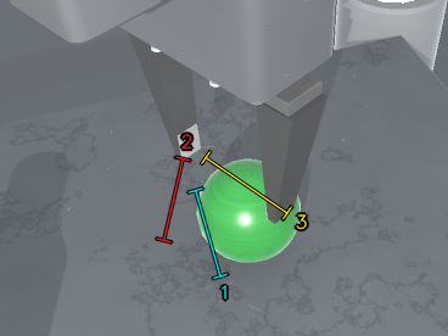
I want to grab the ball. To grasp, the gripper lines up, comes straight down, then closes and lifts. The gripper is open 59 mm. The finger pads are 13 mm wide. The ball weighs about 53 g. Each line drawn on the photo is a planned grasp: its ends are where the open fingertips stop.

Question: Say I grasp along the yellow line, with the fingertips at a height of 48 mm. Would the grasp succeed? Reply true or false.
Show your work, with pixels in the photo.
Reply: Open fingertips: [205, 157] and [287, 213]
Way in: clear.
The fingers overlap it by 7 mm from their tips.
They meet a corner or a slope.
That's too steep for friction to hold.
Answer: false
